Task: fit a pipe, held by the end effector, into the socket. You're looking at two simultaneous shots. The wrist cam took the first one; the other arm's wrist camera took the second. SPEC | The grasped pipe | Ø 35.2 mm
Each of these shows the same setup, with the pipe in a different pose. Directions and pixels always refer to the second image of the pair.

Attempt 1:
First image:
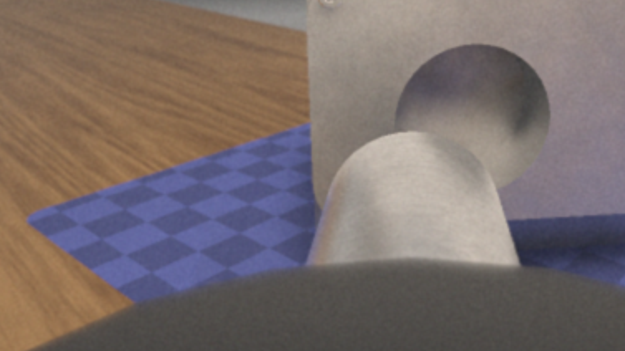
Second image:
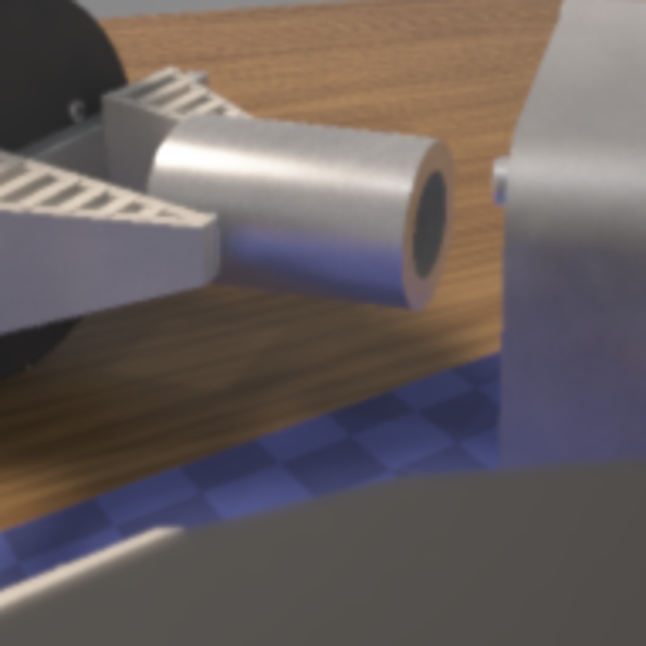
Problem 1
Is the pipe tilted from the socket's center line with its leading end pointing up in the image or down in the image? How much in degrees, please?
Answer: 4° down
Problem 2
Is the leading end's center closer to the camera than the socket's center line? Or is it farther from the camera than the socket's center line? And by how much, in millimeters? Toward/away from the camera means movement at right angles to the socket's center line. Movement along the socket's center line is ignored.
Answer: 21 mm farther
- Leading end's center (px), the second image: (430, 224)
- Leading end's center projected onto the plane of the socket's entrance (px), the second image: (556, 231)

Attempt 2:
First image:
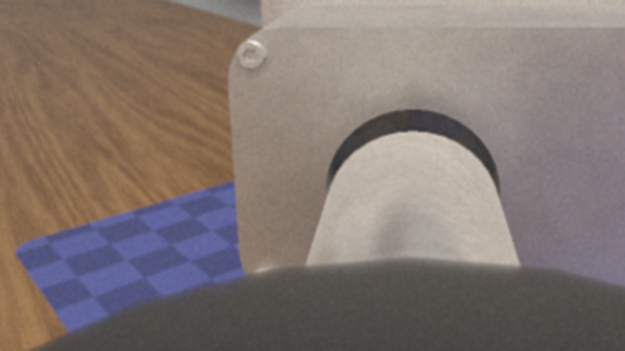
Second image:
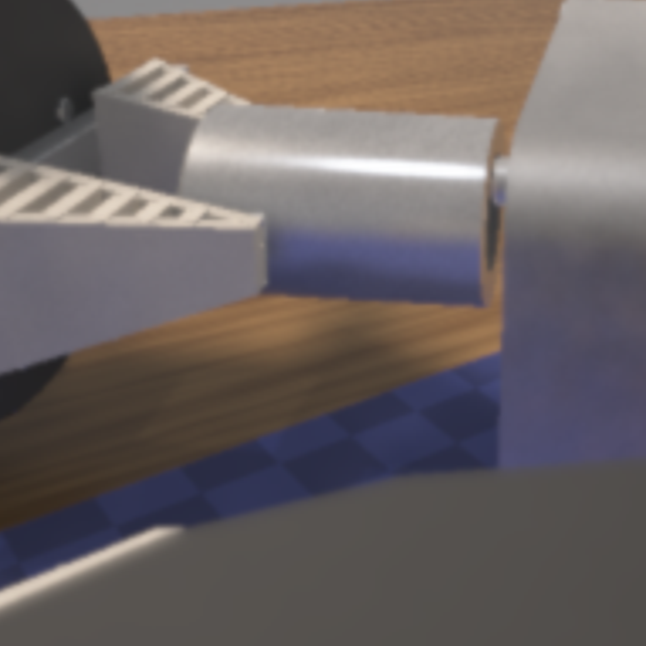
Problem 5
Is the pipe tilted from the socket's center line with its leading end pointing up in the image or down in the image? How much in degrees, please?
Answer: 0°
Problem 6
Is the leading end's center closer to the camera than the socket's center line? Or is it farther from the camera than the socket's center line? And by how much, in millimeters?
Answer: 0 mm
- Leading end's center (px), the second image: (494, 212)
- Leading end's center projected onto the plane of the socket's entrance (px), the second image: (550, 215)

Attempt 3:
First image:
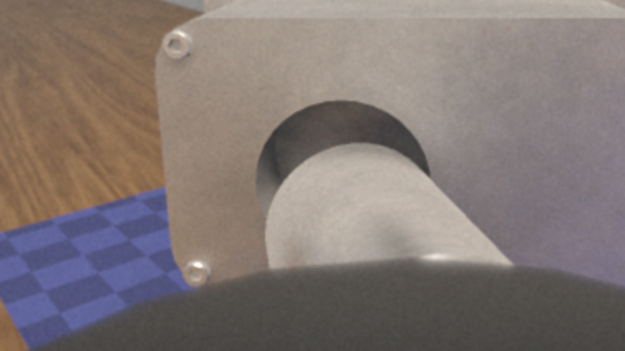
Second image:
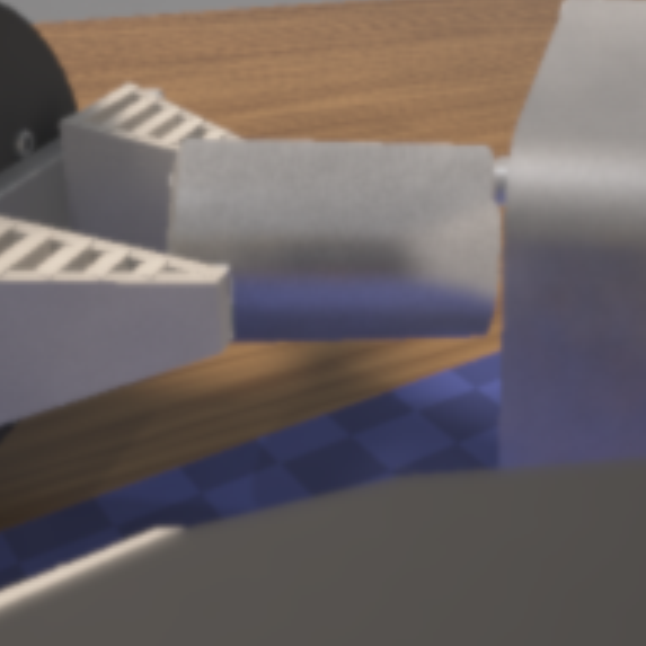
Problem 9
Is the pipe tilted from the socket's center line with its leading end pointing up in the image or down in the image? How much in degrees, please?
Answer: 3° up
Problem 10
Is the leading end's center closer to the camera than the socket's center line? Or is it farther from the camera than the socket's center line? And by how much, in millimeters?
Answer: 2 mm closer
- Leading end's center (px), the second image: (483, 240)
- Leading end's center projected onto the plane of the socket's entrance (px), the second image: (548, 244)

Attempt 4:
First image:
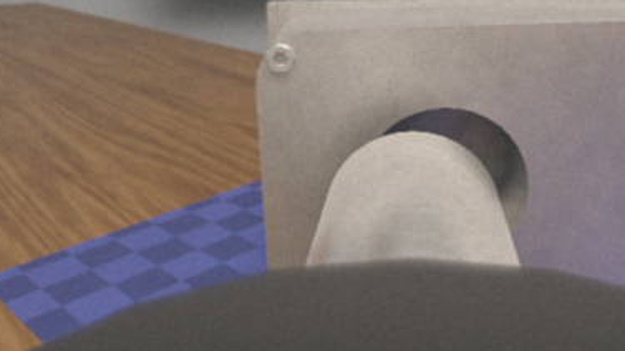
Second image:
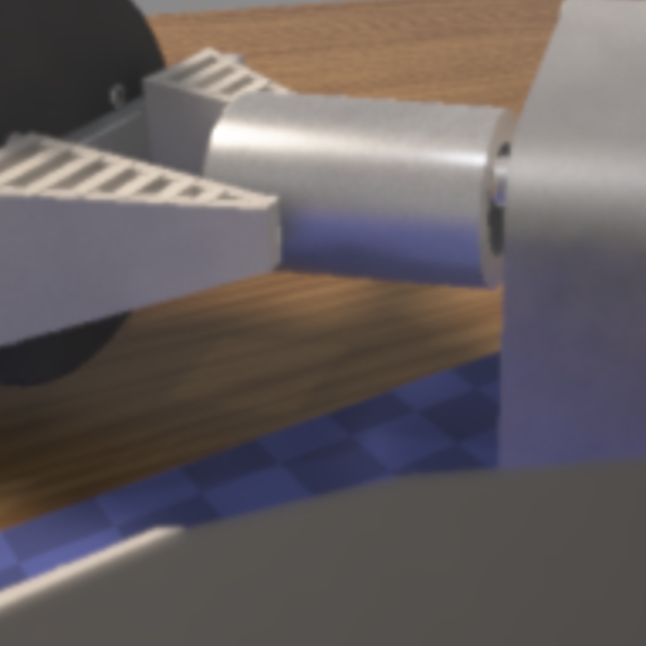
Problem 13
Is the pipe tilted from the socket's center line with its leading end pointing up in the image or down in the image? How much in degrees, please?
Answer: 1° down
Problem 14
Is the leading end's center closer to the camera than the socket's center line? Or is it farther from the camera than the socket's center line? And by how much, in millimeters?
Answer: 7 mm farther
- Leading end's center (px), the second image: (502, 199)
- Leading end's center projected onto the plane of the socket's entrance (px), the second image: (554, 201)

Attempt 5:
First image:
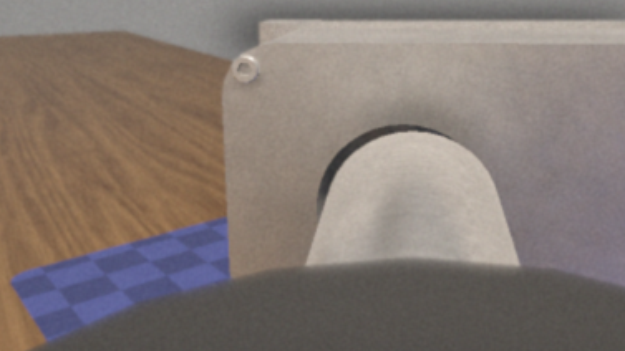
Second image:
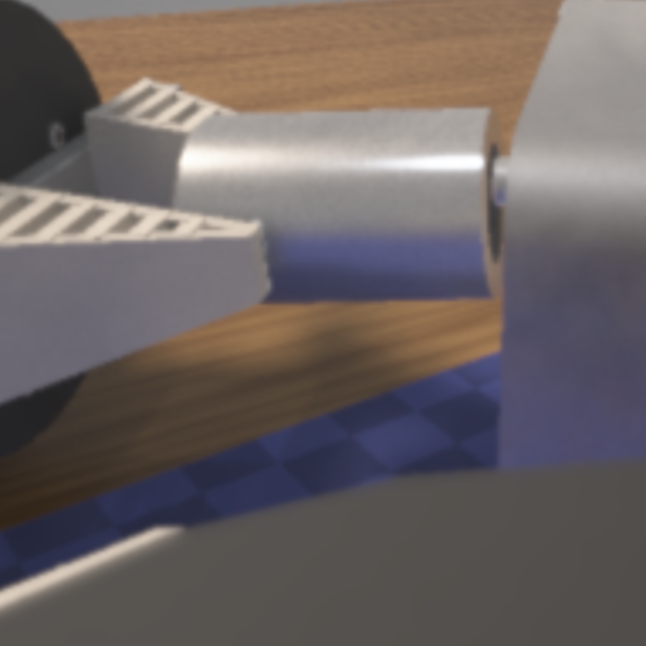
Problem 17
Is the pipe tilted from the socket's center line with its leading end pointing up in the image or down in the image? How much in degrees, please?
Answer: 4° up
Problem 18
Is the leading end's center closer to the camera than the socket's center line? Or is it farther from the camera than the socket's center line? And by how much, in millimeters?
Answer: 3 mm closer
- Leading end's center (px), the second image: (495, 203)
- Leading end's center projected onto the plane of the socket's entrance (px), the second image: (550, 206)
